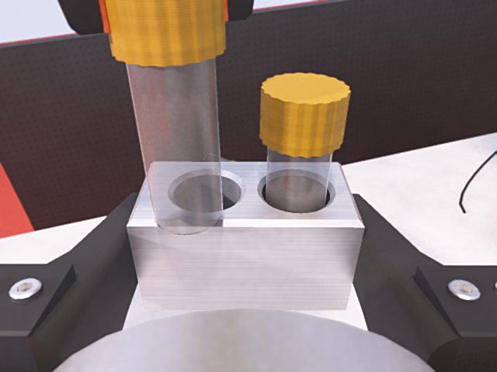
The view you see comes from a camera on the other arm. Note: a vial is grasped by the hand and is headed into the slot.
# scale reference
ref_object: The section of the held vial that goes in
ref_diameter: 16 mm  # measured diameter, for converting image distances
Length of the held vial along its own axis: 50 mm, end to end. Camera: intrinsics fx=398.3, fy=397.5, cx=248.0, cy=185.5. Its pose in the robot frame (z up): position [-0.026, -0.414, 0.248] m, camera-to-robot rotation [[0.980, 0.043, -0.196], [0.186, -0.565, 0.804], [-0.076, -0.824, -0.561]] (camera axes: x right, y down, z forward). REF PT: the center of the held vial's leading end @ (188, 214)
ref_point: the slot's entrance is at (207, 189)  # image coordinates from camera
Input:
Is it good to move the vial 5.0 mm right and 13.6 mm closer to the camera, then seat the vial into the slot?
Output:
No. That move goes the wrong way. Shift the vial 5.0 mm right and 13.6 mm farther from the camera. Then slide it straight in.
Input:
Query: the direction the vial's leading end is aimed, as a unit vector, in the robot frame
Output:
[-0.07, -0.02, -1.00]
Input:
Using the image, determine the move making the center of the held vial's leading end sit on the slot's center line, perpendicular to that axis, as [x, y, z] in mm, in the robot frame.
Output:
[0.2, 14.5, -0.3]
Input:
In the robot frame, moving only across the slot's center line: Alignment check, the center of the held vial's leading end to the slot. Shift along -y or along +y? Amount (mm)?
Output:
+y, 14.5 mm
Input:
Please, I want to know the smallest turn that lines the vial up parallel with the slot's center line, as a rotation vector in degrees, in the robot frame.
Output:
[0, 1, 0]
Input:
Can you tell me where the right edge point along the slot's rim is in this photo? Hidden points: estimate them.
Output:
(241, 186)
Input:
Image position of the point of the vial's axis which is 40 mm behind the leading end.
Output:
(168, 35)
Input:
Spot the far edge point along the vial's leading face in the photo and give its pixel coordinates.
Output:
(188, 197)
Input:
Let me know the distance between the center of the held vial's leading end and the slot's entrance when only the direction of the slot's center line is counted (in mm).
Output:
2.5 mm
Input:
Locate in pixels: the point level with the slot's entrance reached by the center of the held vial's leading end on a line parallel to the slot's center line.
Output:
(189, 222)
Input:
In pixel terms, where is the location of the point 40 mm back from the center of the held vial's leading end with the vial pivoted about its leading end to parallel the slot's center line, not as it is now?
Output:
(171, 36)
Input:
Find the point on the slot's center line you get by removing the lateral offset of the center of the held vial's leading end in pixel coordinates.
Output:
(206, 181)
